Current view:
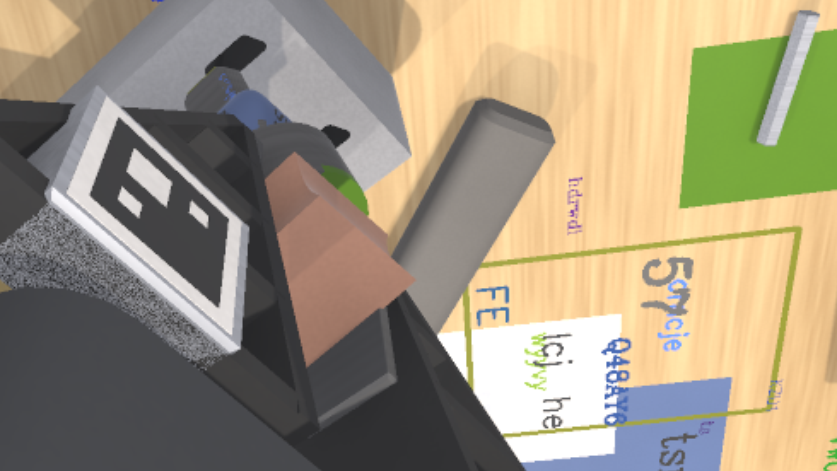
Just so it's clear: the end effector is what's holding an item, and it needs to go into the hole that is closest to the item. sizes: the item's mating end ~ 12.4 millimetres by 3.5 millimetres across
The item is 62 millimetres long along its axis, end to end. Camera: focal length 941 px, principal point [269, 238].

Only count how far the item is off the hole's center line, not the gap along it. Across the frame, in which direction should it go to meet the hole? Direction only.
right
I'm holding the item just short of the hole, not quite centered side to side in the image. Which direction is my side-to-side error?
Leftward.
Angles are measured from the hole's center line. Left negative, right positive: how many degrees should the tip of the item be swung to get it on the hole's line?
16°
